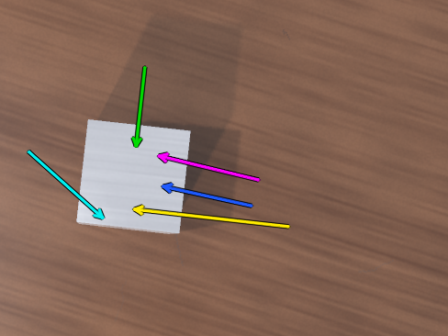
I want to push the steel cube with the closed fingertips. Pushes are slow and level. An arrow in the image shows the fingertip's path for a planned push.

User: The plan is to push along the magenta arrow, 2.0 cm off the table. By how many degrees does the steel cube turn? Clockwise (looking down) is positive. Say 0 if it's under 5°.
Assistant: -18

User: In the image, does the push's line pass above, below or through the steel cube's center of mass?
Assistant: Above it

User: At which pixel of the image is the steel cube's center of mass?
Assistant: (130, 180)

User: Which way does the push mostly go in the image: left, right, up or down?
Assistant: left

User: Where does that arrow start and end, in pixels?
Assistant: From (258, 179) to (159, 155)
